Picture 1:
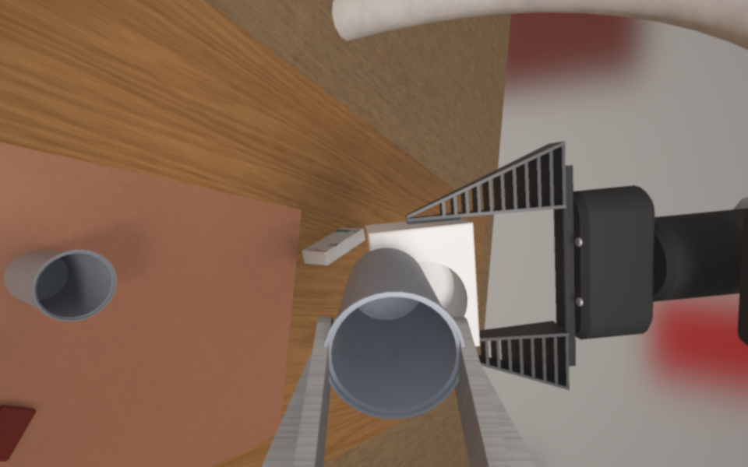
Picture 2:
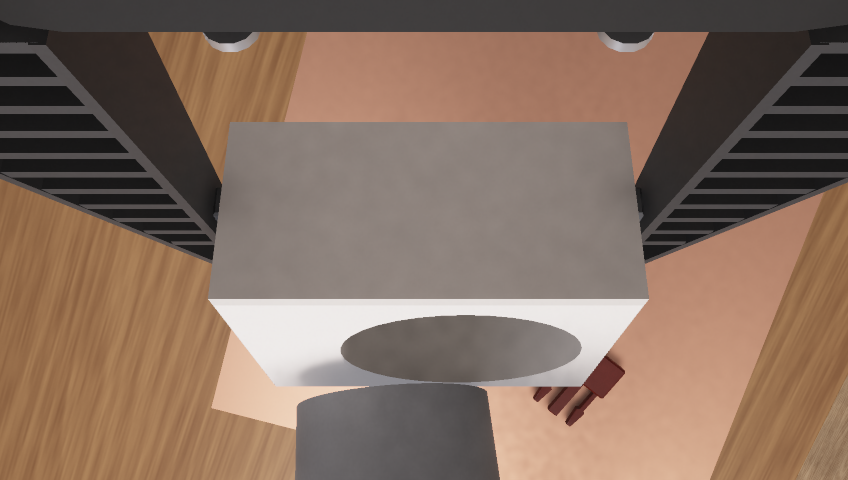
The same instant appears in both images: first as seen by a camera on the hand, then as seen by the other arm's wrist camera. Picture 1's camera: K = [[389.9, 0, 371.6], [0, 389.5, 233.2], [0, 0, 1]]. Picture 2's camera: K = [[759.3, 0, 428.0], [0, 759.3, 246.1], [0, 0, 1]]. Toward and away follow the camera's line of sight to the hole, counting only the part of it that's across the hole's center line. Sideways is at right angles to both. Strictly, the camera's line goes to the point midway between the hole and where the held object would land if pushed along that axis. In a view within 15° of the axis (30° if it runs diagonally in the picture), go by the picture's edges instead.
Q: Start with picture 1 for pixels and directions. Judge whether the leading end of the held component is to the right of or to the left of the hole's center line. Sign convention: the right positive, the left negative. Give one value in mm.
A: -14.5
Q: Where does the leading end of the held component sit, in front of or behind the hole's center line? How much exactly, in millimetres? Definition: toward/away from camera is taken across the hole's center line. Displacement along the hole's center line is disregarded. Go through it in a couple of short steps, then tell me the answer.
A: Picture 1: leading end at [386, 285], hole at [426, 303]
Picture 2: leading end at [392, 401], hole at [460, 353]
Let g be the gap along the axis, d the offset away from picture 1's camera, and s the offset to the right in picture 1
s ≈ -14.5 mm
In picture 1 it looks -17.7 mm out along the axis: 0.37 g + 0.92 d + 0.09 s = -17.7
In picture 2 it looks 9.7 mm out along the axis: 0.96 g - 0.08 d - 0.26 s = 9.7
Solving: g = 4.5 mm, d = -19.6 mm
=> In front, 19.6 mm
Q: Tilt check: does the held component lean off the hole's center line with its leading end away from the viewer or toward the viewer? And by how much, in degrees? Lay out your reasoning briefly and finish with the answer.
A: Leading end at [386, 285]
50 mm back along its center line: [391, 332]
If it were straight, that would be at [399, 322]
The difference has a component of 6.3 px away from the viewer
At about 2.46 px/mm, that's 6.3 / 2.46 = 2.6 mm
Its rear end leans asin(2.6 / 50) = 3° that way, so its leading end points toward the viewer
=> Toward, 3°
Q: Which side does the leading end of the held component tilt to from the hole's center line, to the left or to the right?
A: Right
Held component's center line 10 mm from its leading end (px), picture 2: [396, 450]
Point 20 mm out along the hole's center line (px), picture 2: [462, 463]
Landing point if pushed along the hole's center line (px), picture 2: [393, 380]
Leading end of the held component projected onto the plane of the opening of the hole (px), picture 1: [385, 282]
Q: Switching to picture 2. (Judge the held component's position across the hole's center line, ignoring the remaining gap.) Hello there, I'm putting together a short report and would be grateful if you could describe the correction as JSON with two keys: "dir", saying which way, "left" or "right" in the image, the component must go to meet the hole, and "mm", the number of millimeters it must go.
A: {"dir": "right", "mm": 13.3}
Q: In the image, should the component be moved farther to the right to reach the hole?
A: Yes
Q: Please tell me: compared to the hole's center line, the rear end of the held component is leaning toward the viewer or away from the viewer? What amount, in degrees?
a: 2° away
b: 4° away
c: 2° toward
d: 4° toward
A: b
